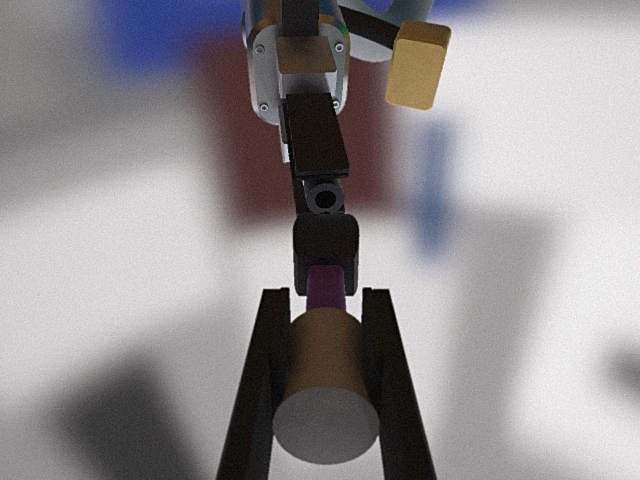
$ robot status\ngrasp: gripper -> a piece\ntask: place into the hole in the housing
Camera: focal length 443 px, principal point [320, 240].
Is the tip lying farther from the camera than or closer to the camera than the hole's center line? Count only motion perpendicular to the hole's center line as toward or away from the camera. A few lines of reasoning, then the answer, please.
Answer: Tip at [325, 220], hole at [325, 199]
Gap along the axis ≈ 12.1 mm
Pushed straight in, it lands at [321, 202]
Its miss has a component of 1.9 px farther from the camera
Scale that way ≈ 2.01 px/mm
Offset = 1.9 / 2.01 = 0.9 mm
=> Farther
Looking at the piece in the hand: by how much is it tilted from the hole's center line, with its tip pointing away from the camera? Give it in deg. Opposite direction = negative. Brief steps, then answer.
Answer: Tip at [325, 220]
50 mm back along its center line: [326, 287]
If it were straight, that would be at [349, 321]
The difference has a component of 32.4 px closer to the camera
At about 2.28 px/mm, that's 32.4 / 2.28 = 14.2 mm
Its tail end leans asin(14.2 / 50) = 16° that way, so its tip points farther from the camera
=> 16
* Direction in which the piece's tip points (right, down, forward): [0.01, -0.42, 0.91]
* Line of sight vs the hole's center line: 36 degrees
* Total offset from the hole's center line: 2.0 mm
